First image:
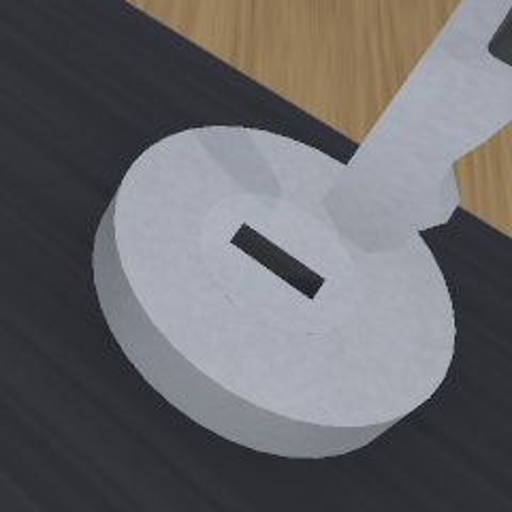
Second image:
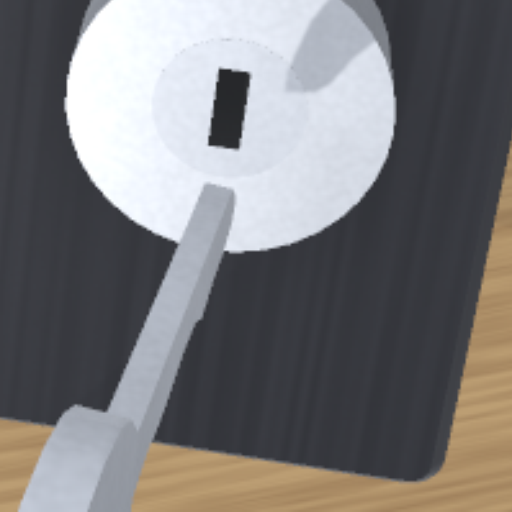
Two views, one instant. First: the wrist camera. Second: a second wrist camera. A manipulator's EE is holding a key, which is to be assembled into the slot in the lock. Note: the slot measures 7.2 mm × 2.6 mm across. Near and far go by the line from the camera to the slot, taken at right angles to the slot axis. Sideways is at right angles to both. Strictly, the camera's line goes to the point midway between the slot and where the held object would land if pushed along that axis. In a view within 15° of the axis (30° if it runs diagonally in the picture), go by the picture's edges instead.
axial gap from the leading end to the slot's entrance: 9 mm
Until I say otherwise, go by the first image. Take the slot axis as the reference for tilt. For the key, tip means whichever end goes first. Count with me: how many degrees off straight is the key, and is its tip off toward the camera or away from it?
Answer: 9 degrees, away from the camera.
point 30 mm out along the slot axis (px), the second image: [206, 344]
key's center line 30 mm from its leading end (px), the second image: [121, 455]
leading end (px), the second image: [220, 205]
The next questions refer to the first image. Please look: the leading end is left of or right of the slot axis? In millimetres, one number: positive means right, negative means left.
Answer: 3
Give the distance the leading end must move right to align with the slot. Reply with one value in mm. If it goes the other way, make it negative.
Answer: -3
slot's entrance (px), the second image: [229, 109]
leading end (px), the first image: [360, 235]
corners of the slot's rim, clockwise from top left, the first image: [243, 222], [325, 279], [311, 300], [229, 242]
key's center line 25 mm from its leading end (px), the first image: [488, 78]
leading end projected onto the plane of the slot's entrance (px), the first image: [314, 284]
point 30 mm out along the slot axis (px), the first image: [443, 61]
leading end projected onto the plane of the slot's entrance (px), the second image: [226, 142]
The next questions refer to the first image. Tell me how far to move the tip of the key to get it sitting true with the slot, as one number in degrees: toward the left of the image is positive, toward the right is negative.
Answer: 2°
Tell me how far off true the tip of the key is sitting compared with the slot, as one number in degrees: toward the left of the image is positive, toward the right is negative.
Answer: -2°
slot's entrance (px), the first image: [276, 260]
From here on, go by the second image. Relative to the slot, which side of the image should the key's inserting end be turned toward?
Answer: Left
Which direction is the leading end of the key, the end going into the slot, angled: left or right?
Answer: right
